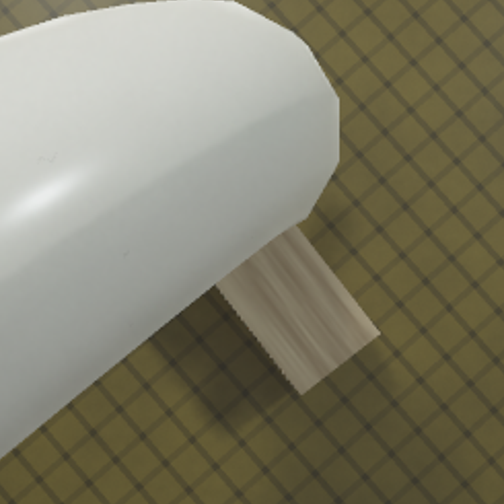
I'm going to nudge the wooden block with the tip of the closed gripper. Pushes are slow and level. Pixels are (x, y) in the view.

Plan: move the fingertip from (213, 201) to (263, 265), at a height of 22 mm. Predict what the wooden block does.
It slides along with almost no turn.
